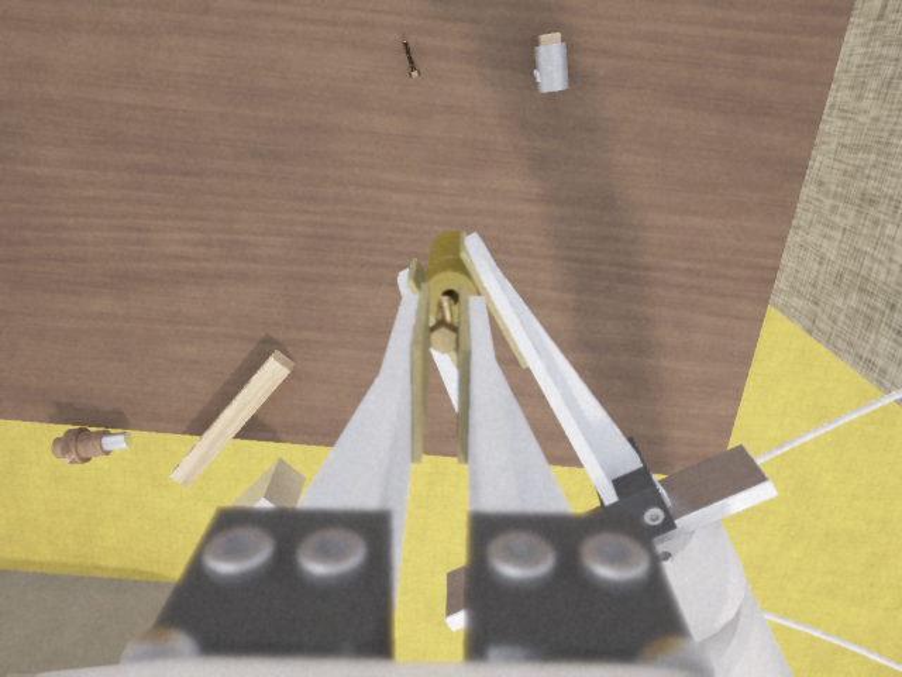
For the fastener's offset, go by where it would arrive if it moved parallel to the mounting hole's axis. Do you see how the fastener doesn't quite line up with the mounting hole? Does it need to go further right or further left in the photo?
It needs to go further right.
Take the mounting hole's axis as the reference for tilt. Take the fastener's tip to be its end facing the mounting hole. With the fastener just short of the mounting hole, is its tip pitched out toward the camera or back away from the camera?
Out toward the camera
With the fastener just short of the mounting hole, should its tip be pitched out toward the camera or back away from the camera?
Back away from the camera
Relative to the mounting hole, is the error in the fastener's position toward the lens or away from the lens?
Toward the lens
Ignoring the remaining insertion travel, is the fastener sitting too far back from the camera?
No.
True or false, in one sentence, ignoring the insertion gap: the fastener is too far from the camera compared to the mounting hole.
False, it is not too far from the camera.
